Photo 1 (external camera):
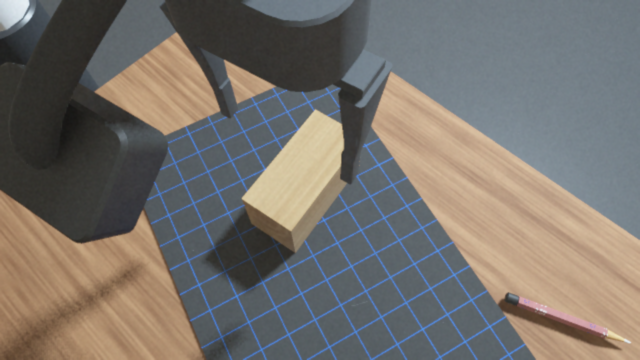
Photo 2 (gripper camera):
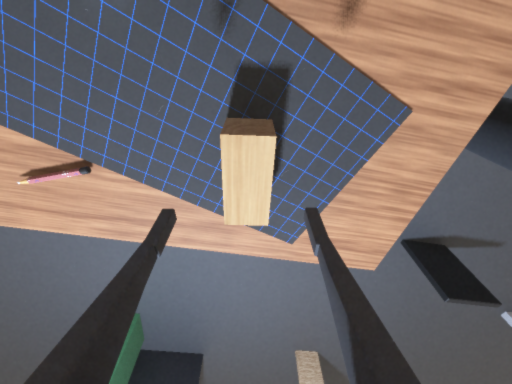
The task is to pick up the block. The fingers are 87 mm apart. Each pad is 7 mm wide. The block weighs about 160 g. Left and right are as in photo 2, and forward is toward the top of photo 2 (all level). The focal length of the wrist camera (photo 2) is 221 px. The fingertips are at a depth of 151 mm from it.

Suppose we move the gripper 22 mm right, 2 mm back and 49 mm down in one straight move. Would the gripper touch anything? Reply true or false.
false

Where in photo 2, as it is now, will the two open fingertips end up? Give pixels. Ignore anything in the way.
[218, 179] and [318, 179]
